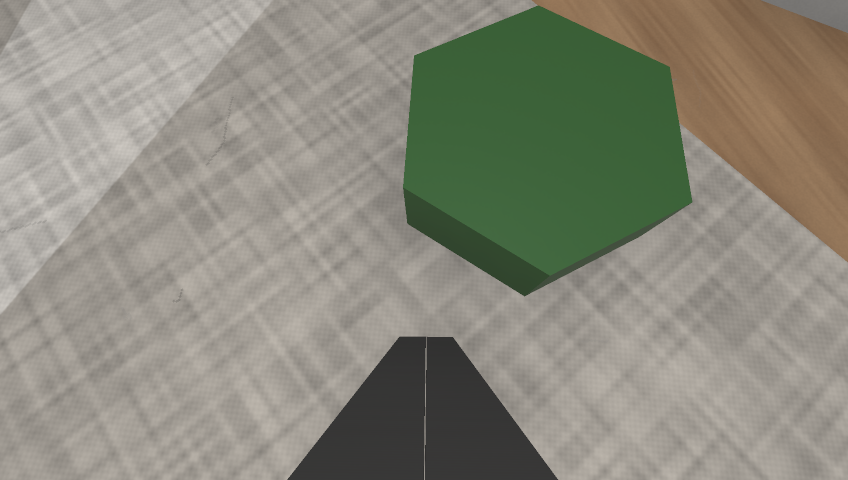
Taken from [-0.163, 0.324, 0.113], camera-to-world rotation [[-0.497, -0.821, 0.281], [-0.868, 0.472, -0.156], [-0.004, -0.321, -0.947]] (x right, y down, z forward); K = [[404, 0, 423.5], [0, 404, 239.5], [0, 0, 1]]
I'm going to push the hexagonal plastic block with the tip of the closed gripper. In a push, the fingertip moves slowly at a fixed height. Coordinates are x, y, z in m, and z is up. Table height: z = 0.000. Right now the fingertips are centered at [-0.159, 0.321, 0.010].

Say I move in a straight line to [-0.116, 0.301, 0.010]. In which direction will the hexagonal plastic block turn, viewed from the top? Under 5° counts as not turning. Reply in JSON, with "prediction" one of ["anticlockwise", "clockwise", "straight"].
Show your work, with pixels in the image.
The push goes from [426, 356] to [414, 182].
In the image, it goes mostly up.
The center of mass is at [531, 149]. Projected to the push's height, it's at [529, 153].
The push's line passes left of the center of mass.
Pushing up, left of the center of mass, turns it clockwise.
Answer: {"prediction": "clockwise"}
